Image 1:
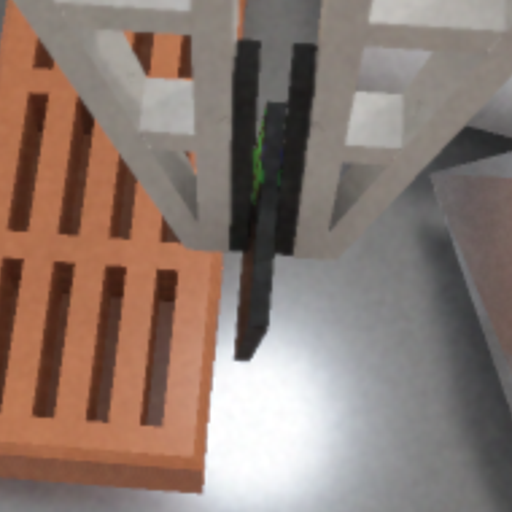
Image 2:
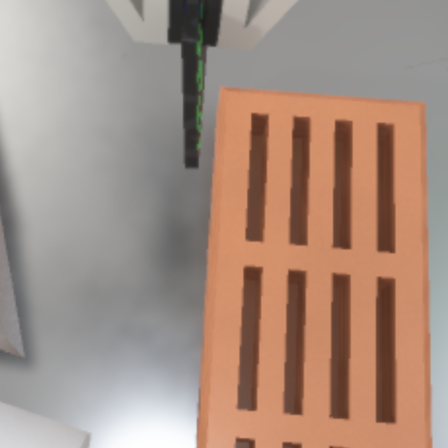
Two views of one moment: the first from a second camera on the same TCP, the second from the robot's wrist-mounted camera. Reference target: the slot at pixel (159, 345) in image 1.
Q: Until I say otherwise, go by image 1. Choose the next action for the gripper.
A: Tilt the held SD card's rear end 14 degrees away from the viewer, pivoting on its bottom. Move the held SD card 12.6 mm to the left and 2.3 mm away from the viewer. Then slide it straight in.
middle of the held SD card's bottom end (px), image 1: (249, 268)
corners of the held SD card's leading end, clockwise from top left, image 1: (248, 176), (264, 177), (249, 362), (233, 361)
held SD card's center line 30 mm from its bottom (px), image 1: (266, 217)
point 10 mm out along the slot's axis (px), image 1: (156, 321)
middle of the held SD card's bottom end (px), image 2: (196, 105)
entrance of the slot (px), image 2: (257, 176)
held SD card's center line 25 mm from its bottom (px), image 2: (195, 4)
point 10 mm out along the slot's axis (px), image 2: (262, 159)
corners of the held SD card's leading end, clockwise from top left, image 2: (194, 46), (207, 47), (198, 169), (184, 168)
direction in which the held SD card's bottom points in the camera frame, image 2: [0.05, 0.59, 0.80]
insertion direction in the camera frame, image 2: [0.02, 0.38, 0.93]
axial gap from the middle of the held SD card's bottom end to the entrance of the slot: 32.7 mm
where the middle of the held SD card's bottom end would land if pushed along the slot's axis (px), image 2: (190, 166)
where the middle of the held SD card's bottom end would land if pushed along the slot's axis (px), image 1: (244, 358)
